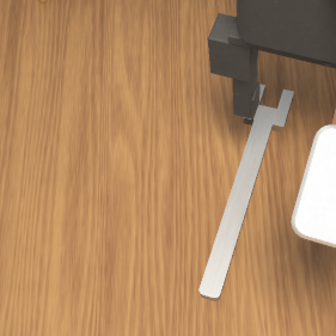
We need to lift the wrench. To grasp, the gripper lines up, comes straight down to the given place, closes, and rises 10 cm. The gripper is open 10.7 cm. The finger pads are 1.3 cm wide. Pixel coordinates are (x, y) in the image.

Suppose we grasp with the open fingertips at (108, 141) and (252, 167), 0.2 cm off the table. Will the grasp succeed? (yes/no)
no
